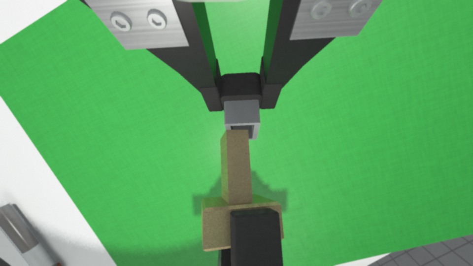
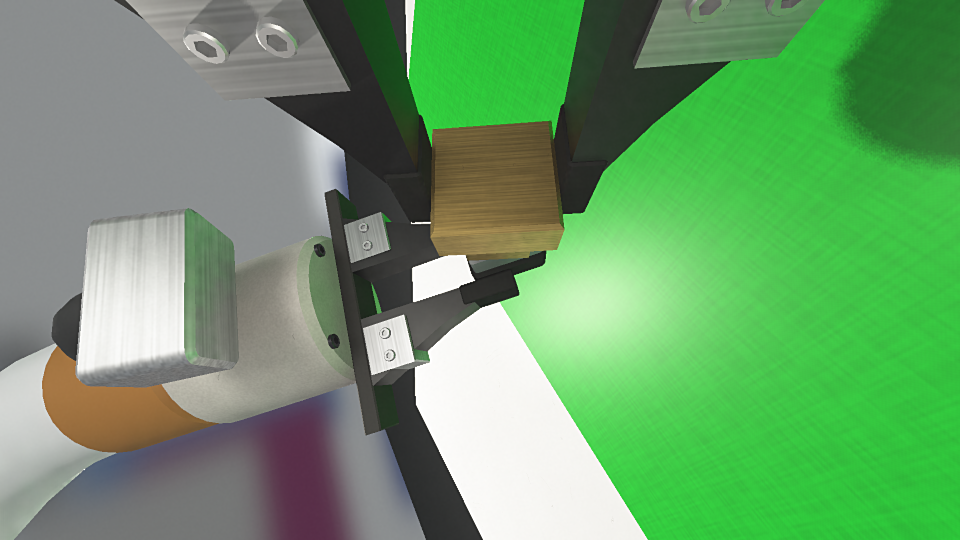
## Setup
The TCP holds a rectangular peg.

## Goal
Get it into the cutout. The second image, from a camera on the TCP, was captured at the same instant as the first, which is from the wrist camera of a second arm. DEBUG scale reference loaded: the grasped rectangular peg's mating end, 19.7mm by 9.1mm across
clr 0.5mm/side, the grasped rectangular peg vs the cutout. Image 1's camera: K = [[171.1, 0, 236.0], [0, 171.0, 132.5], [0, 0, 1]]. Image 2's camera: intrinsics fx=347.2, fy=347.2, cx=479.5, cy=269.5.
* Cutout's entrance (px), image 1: (242, 133)
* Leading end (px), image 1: (232, 135)
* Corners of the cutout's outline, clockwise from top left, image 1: (230, 125), (254, 124), (252, 138), (233, 139)
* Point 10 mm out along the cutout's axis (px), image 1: (243, 154)
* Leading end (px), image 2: (497, 246)
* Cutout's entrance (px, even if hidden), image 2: (500, 233)
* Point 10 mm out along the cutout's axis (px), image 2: (497, 221)
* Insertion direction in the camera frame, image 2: [0.15, 0.28, 0.95]
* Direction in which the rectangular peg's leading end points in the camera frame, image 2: [0.07, 0.32, 0.94]
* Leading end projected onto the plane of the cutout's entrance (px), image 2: (497, 247)
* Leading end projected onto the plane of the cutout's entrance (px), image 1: (232, 132)
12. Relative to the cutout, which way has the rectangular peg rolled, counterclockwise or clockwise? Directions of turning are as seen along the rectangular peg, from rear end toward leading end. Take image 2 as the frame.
Clockwise
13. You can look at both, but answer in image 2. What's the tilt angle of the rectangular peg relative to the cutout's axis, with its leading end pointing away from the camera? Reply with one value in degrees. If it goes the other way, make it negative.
-1
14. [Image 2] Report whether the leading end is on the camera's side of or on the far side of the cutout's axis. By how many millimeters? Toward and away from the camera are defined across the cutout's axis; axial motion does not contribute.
Camera's side, 4.7 mm
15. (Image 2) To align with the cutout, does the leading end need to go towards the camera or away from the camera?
Away
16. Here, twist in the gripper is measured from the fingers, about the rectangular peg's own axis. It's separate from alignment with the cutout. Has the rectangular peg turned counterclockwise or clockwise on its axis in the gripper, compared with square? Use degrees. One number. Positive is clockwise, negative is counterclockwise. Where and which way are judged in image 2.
0
